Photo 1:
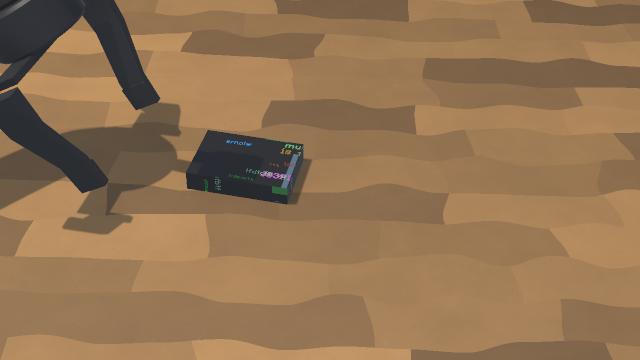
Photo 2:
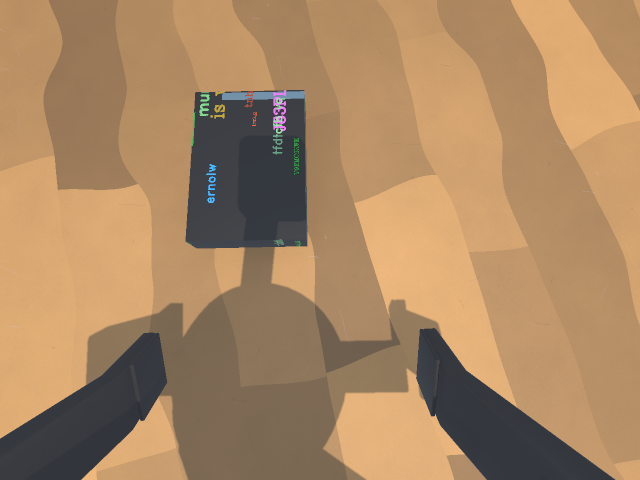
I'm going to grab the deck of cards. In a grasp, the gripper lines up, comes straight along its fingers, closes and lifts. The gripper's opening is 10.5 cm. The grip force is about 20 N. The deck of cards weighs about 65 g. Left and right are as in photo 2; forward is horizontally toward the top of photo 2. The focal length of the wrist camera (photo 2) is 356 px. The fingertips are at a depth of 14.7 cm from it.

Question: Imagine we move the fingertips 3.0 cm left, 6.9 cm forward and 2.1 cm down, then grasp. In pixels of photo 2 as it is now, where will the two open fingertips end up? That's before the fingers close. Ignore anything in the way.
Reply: (137, 213) and (341, 209)

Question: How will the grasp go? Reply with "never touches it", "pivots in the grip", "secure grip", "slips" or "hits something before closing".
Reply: secure grip
